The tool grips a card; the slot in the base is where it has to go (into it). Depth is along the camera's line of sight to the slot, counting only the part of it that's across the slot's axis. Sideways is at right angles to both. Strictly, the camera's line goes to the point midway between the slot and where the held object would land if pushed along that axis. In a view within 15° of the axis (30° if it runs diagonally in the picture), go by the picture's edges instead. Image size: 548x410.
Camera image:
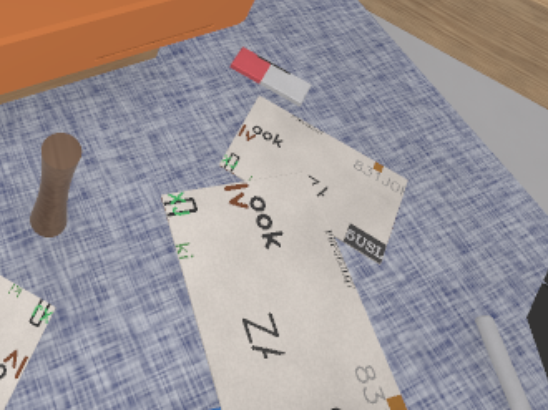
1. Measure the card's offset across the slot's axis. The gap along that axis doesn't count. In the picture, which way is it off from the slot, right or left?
left
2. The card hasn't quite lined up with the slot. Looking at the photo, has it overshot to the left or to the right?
It has overshot to the left.
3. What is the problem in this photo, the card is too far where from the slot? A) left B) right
A
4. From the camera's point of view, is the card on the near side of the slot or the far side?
The near side.
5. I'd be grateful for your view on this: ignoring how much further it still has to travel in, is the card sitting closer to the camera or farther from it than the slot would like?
closer
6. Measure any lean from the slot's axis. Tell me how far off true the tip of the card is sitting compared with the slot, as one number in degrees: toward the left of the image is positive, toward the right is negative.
-13°
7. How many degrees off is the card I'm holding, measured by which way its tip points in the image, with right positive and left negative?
13°
